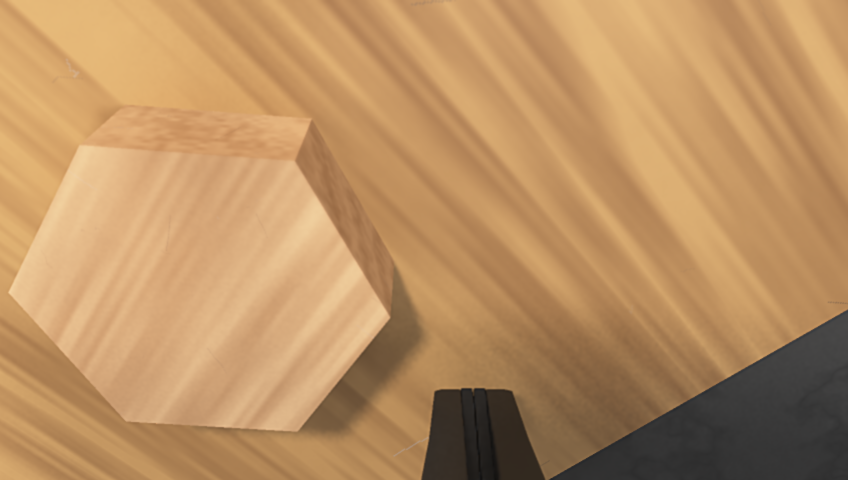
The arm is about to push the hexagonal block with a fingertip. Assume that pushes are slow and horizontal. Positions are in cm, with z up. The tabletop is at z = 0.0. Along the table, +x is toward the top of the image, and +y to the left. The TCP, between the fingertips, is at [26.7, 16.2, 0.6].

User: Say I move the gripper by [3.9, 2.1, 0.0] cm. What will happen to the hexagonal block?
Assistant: It slides, and turns counterclockwise by about 25° (seen from above).

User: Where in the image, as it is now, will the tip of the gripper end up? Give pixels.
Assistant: [362, 233]

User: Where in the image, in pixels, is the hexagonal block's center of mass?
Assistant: [215, 275]
